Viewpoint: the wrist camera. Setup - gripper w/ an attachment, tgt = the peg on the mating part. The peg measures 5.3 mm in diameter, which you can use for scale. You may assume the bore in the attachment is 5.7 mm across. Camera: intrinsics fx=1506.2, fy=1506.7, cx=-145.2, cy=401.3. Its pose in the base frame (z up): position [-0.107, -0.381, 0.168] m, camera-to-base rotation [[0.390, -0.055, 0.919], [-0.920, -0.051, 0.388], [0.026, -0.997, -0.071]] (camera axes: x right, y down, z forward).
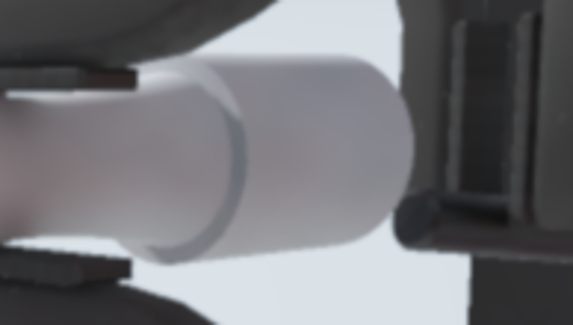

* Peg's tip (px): (410, 219)
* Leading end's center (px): (330, 150)
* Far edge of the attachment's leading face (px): (254, 146)
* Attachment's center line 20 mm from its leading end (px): (169, 159)
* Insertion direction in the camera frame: [0.89, 0.01, 0.46]
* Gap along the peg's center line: 4.7 mm
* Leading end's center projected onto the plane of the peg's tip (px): (371, 155)
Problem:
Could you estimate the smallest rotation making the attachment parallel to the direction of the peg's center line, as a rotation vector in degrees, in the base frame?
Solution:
[5, 6, -9]
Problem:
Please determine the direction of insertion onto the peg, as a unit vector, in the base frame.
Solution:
[0.77, -0.64, -0.02]
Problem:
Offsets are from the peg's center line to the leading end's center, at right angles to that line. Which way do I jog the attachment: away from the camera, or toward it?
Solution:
toward
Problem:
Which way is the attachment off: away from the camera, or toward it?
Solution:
away
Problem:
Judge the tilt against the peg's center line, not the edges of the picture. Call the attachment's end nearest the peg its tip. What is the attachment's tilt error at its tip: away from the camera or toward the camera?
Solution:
The tip is off by 10° away from the camera.
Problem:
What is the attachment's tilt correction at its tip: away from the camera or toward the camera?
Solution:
The tip needs 10° toward the camera.
